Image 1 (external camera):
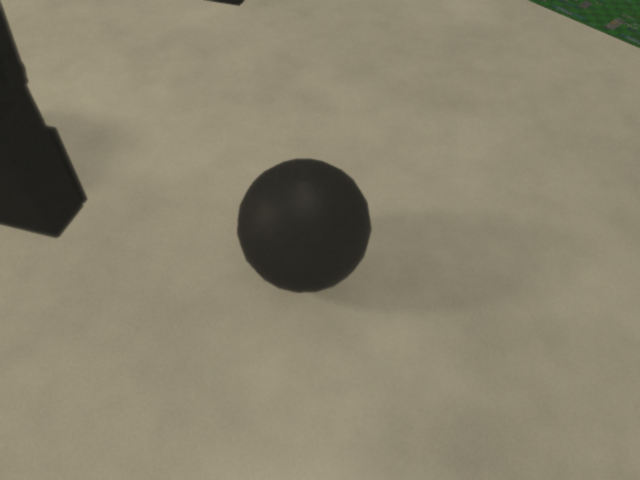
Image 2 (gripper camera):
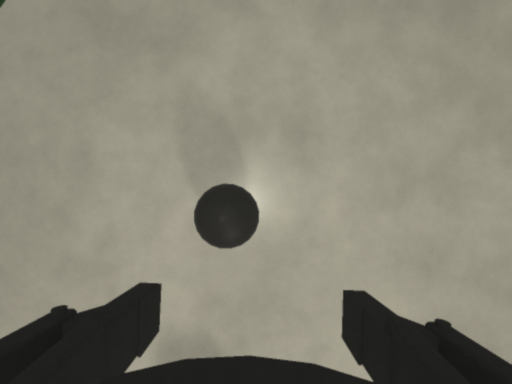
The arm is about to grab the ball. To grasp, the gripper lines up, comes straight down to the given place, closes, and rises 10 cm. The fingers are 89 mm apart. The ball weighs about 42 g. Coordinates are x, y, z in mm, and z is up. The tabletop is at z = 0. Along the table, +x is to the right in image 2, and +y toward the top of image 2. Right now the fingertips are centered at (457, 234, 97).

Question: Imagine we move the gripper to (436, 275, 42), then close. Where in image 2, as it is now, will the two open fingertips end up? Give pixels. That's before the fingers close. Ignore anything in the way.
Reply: (163, 214) and (285, 218)

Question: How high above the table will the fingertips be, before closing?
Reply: 42 mm

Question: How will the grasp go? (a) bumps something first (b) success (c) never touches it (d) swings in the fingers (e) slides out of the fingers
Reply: e

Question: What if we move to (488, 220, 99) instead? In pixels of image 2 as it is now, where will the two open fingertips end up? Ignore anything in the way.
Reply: (224, 339) and (410, 346)

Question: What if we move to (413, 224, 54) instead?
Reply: (121, 291) and (254, 296)

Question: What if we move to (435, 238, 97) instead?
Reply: (117, 298) and (298, 304)

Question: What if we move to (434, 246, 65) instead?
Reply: (145, 264) and (287, 269)

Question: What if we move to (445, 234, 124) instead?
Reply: (101, 340) and (337, 349)

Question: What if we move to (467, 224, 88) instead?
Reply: (187, 318) and (355, 324)

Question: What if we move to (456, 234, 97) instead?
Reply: (159, 307) and (341, 313)
